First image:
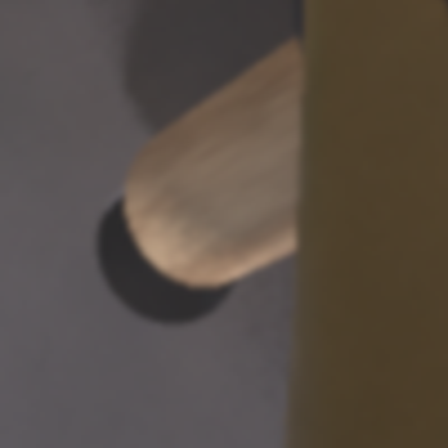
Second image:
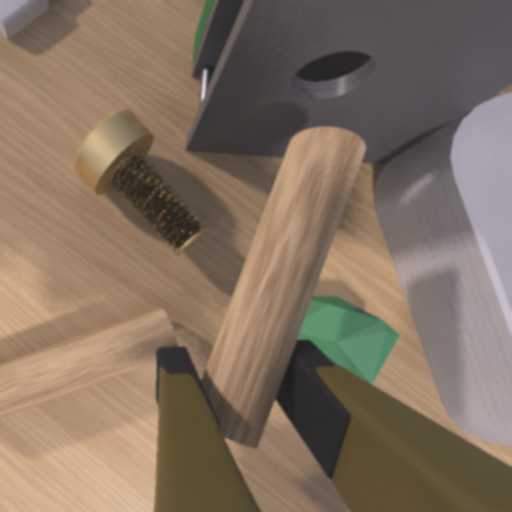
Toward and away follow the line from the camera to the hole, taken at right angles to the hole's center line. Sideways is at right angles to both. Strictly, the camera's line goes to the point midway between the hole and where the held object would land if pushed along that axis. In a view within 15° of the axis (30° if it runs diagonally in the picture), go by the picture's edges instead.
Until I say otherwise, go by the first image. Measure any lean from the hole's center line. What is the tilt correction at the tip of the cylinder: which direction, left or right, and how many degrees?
Right, 16°
